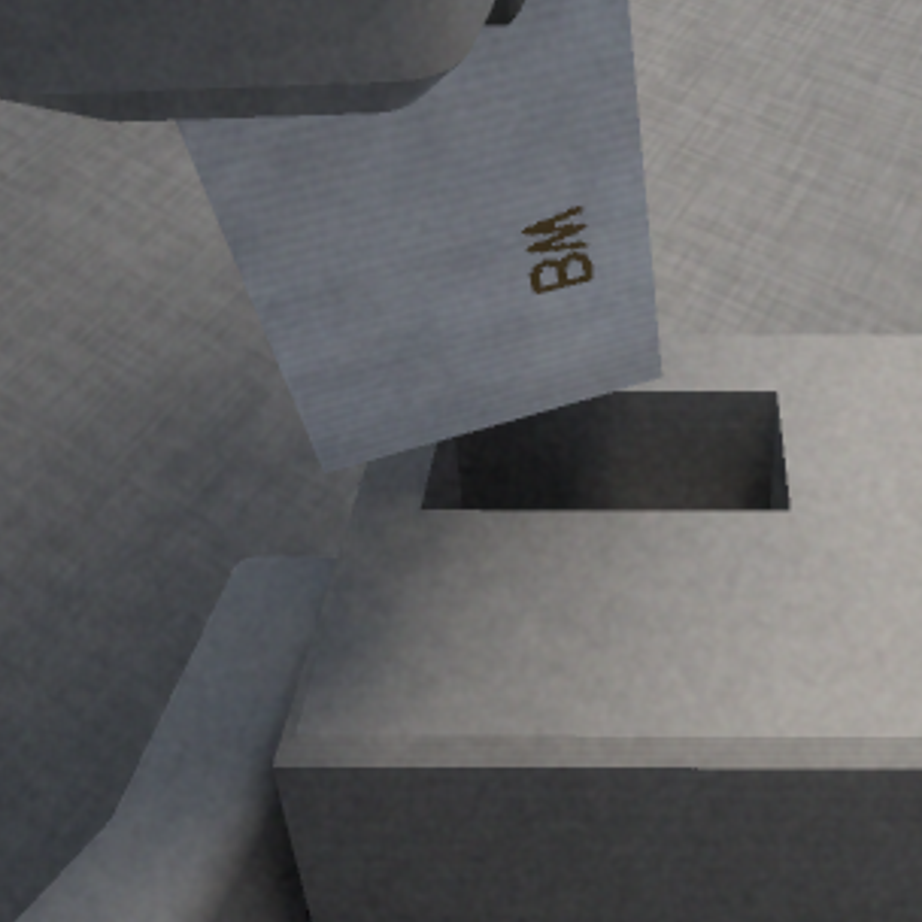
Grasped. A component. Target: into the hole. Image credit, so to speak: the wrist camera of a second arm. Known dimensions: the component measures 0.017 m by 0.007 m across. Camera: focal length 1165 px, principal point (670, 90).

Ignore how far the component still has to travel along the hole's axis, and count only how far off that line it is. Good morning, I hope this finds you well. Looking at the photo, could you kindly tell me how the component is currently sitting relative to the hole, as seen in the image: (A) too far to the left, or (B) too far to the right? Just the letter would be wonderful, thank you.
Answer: A

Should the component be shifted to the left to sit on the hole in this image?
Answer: No

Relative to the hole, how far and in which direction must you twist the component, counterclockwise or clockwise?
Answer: Twist it 17° clockwise.

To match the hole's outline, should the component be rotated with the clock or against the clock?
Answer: with

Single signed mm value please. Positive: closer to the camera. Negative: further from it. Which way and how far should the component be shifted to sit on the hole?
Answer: 1.2

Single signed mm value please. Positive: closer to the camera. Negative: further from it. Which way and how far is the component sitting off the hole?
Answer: -1.2

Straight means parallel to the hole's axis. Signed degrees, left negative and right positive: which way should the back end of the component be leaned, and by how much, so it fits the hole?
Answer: +5°

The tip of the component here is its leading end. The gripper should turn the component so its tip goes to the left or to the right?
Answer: So the tip goes to the left.

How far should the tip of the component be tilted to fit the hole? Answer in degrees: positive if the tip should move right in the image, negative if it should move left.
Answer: -5°

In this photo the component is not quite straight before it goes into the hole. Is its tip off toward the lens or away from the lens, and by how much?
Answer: Away from the lens, 11°

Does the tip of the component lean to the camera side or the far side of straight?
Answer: It leans to the far side, by 11°.
